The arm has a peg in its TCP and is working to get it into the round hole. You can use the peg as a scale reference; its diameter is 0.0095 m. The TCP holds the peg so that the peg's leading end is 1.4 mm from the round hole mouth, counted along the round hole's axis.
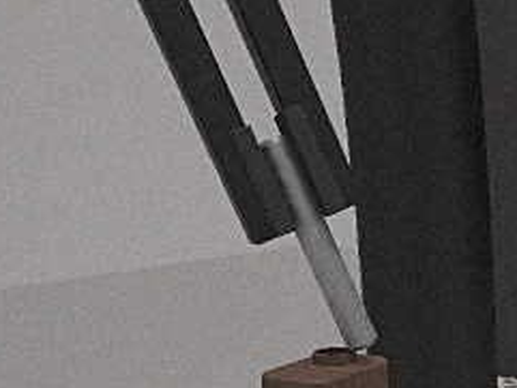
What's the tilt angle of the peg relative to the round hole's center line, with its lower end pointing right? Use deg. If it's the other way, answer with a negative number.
22
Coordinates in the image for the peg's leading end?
(364, 347)
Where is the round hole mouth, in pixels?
(334, 351)
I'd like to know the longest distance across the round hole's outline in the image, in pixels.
35 px
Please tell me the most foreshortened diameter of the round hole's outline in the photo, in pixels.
7 px
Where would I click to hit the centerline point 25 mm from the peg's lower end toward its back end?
(329, 269)
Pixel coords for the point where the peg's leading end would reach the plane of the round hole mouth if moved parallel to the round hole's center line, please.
(364, 351)
